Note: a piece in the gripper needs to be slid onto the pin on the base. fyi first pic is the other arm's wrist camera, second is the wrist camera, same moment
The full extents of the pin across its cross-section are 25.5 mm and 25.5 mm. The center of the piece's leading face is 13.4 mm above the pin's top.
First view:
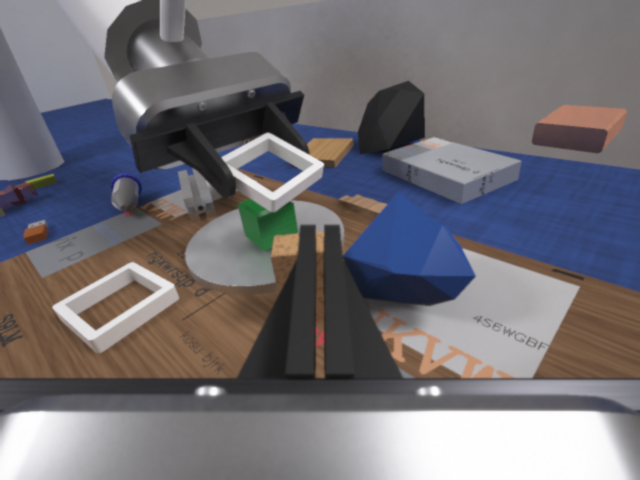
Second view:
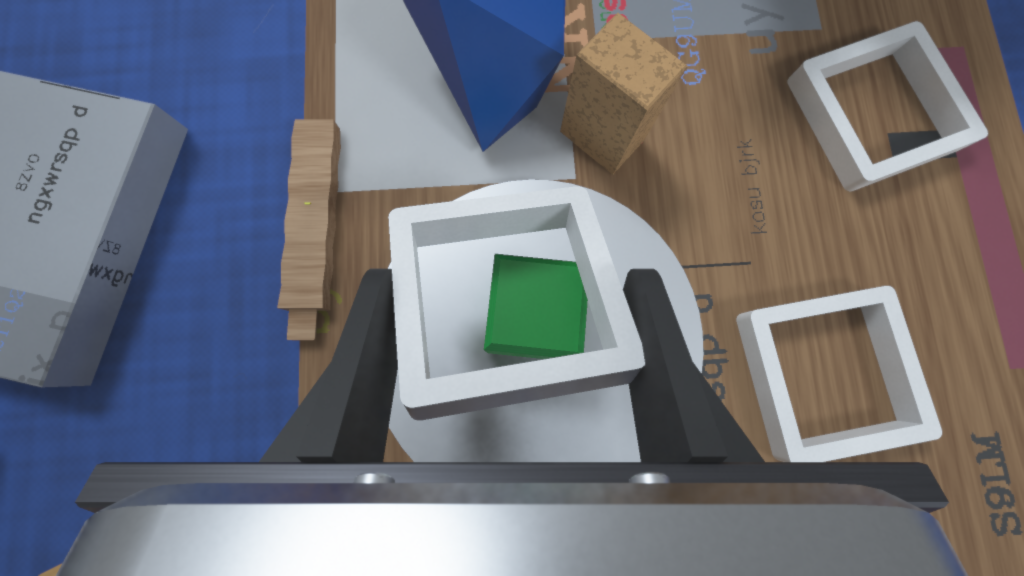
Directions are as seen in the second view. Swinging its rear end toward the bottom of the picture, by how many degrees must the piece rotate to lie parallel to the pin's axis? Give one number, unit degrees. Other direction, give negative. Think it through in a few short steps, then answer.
Leading end at [506, 302]
10 mm back along its center line: [506, 278]
If it were straight, that would be at [505, 295]
The difference has a component of 16.8 px toward the top of the picture
At about 4.79 px/mm, that's 16.8 / 4.79 = 3.5 mm
Its rear end leans asin(3.5 / 10) = 20° that way, so its leading end points toward the bottom of the picture
So: 20
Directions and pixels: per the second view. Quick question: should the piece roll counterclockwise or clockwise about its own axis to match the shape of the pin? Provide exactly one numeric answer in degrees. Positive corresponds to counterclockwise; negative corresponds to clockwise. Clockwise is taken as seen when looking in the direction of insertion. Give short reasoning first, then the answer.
Across its leading end, its midline runs from [401, 317] to [604, 287]
Matched to the pin, that would run from [404, 292] to [609, 312]
So it's rolled about 16° counterclockwise
So: -16
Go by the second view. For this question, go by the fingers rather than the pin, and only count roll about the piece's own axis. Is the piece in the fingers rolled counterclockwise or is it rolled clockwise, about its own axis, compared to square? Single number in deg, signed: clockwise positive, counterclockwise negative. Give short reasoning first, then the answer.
Across its leading end, its midline runs from [401, 317] to [604, 287]
Square in the fingers, that would run from [402, 300] to [608, 303]
So it's rolled about 11° counterclockwise
So: -11
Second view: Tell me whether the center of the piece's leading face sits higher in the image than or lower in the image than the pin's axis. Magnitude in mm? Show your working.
Leading end at [506, 302], pin at [538, 304]
Gap along the axis ≈ 13.4 mm
Pushed straight on, it lands at [506, 309]
Its miss has a component of 5.1 px toward the bottom of the picture
Scale that way ≈ 3.89 px/mm
Offset = 5.1 / 3.89 = 1.3 mm
So: 1.3 mm lower
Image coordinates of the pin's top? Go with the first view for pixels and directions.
[264, 201]
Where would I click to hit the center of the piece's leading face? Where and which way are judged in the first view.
[270, 175]
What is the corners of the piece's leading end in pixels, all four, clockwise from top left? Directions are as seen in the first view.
[214, 175], [267, 144], [323, 176], [273, 213]
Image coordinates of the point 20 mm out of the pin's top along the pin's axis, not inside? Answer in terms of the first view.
[258, 170]
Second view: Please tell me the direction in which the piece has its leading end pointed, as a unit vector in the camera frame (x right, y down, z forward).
[-0.03, 0.51, 0.86]
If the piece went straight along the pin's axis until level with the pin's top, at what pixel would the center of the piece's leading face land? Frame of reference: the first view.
[274, 195]
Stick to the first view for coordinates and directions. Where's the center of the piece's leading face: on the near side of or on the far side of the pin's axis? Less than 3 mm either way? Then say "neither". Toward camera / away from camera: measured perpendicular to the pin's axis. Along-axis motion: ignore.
Far side
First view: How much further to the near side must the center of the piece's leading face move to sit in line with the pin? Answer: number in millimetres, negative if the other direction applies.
5.4
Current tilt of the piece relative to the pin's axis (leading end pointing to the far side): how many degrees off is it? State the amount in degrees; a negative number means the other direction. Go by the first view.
18
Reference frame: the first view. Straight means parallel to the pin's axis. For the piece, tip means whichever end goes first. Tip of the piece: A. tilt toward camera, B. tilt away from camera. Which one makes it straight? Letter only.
A
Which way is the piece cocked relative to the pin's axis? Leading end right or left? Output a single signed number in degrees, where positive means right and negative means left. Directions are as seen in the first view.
-9
